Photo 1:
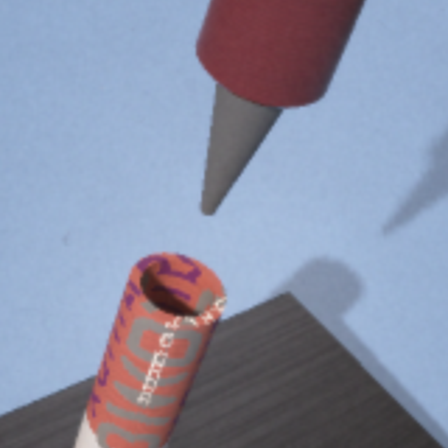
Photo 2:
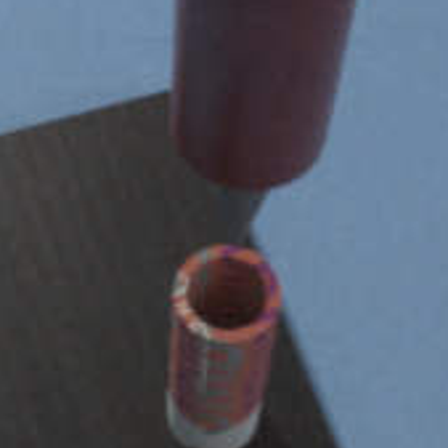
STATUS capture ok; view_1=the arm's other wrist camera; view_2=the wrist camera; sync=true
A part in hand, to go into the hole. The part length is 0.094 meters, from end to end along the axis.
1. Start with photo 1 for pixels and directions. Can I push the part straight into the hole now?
Yes. It's lined up and straight, so push it straight in.
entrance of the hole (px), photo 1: [178, 288]
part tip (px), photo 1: [207, 210]
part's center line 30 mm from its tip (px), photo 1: [278, 21]
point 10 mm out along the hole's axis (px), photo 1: [197, 237]
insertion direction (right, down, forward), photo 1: [-0.32, 0.75, 0.57]
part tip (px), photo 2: [235, 237]
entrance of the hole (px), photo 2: [227, 293]
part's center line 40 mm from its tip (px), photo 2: [261, 26]
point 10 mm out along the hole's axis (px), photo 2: [232, 255]
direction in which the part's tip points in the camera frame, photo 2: [-0.03, 0.42, 0.91]
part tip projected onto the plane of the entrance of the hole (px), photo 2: [228, 293]
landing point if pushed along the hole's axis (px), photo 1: [178, 287]
